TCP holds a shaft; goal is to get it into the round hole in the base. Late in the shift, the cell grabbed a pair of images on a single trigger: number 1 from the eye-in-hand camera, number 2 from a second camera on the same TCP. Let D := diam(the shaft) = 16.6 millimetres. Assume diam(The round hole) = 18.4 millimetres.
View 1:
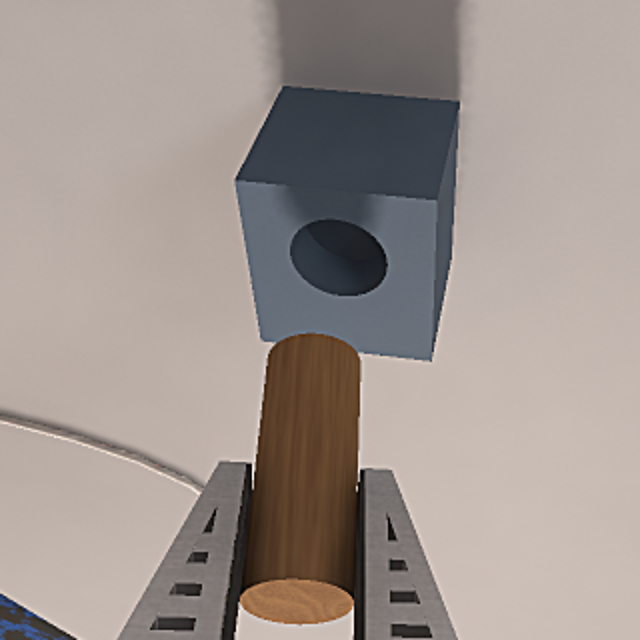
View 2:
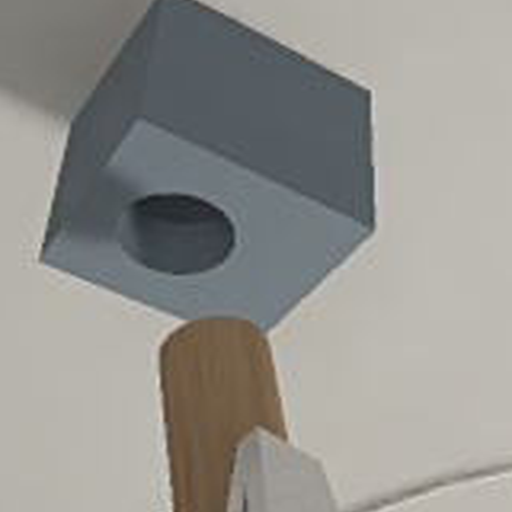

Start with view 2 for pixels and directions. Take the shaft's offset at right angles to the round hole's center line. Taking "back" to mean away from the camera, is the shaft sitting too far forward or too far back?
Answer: too far back
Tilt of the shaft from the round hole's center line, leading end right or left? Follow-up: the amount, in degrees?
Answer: 9° left
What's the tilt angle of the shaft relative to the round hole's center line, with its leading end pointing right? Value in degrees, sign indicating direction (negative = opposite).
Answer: -9
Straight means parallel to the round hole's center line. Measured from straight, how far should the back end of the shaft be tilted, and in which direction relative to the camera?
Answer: 7°, away from the camera
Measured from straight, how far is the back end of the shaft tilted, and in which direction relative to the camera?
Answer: 7°, toward the camera
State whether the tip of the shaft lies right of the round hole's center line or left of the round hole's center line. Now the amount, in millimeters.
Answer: 7.6 mm right
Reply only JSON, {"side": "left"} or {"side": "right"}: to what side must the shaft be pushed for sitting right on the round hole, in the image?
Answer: {"side": "left"}
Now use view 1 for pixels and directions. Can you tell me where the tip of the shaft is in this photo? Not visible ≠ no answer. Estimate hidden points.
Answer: (314, 363)
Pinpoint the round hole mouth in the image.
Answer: (338, 259)
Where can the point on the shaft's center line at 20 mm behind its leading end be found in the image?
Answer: (307, 460)
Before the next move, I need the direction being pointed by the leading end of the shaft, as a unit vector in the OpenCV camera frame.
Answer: [-0.01, -0.78, 0.63]
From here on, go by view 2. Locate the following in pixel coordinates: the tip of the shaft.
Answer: (214, 355)
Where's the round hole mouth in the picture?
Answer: (175, 235)
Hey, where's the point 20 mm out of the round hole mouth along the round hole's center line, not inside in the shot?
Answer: (162, 340)
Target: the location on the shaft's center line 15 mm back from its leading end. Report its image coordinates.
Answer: (226, 437)
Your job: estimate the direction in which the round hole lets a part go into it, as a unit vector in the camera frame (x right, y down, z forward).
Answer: [-0.01, -0.79, 0.62]
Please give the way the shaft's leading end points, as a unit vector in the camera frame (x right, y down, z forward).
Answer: [-0.19, -0.72, 0.67]
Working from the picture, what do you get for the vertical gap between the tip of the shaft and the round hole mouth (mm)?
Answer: 18.4
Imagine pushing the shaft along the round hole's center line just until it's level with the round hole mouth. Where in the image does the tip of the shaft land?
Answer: (222, 259)
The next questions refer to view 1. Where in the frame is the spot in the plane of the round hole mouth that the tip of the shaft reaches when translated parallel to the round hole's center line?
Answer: (336, 293)
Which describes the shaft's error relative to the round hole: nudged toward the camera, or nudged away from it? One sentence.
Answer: It's nudged away from the camera.
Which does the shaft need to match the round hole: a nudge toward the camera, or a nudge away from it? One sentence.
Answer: It needs a nudge toward the camera.
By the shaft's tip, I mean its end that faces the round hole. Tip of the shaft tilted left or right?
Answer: Left
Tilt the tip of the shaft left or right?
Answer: Right
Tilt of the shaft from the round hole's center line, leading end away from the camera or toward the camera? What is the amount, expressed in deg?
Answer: 2° toward
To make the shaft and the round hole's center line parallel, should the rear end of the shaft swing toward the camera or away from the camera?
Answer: Toward
